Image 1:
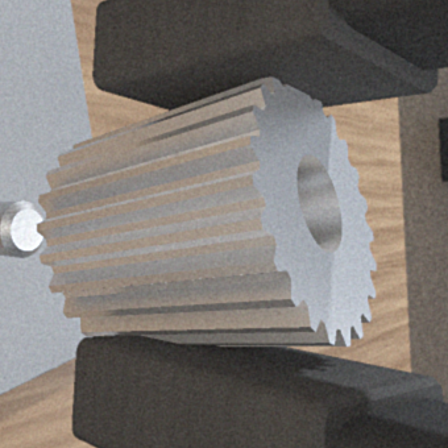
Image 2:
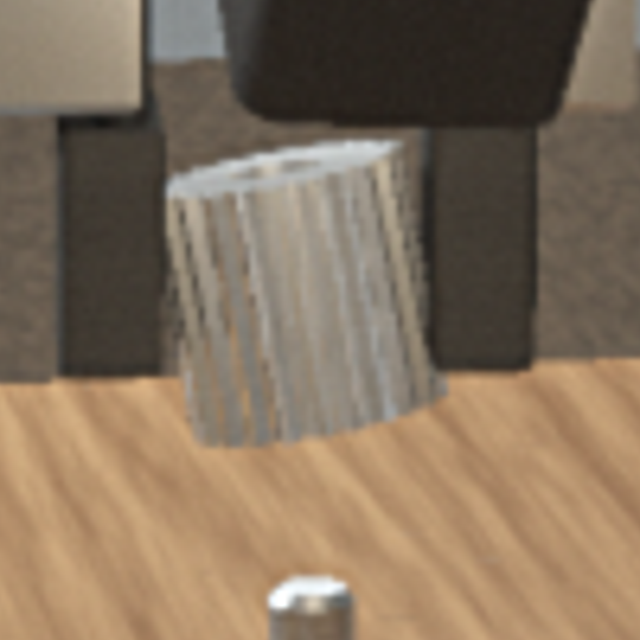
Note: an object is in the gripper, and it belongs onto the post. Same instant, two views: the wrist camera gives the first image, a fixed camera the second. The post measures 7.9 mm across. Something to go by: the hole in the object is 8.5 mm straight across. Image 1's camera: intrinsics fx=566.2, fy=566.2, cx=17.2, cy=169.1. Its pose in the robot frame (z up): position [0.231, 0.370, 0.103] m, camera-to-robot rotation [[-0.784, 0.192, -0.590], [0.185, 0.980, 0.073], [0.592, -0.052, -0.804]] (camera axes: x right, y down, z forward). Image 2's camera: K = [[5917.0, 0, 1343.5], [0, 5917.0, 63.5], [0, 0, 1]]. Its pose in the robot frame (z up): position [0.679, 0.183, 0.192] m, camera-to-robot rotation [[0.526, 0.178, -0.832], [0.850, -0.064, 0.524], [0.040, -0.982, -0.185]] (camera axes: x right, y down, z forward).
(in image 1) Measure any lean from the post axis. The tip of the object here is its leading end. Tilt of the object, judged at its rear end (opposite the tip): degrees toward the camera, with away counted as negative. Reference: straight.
-4.6°

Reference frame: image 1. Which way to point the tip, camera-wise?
Away from the camera.

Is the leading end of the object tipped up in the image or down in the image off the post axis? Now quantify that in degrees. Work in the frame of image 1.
down, 10.6°

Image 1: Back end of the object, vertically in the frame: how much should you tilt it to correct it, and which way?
10.6°, down

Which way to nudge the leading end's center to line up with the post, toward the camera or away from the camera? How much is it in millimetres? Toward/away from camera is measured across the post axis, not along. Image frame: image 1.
0 mm
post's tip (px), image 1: (27, 229)
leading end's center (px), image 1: (111, 239)
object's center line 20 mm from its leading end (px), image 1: (284, 209)
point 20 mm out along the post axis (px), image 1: (138, 235)
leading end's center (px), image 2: (320, 415)
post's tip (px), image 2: (312, 587)
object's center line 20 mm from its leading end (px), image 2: (280, 202)
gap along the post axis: 16 mm
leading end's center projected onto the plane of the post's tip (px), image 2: (319, 588)
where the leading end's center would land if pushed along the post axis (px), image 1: (25, 233)

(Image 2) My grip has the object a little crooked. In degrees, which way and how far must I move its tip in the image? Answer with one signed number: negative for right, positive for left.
10.9°
